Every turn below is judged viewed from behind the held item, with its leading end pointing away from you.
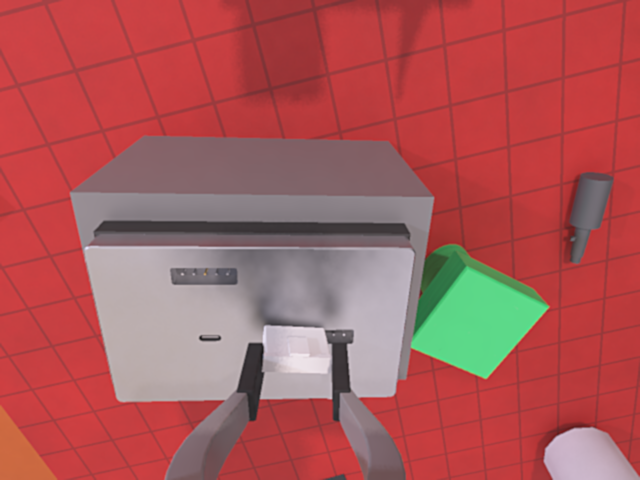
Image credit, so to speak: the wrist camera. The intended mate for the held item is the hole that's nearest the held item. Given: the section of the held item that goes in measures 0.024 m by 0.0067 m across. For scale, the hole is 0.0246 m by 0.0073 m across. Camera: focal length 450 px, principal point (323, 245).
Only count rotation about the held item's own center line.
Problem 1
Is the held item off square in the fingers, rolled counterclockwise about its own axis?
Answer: No

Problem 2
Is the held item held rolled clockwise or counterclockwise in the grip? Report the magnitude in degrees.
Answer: Clockwise, 9 degrees
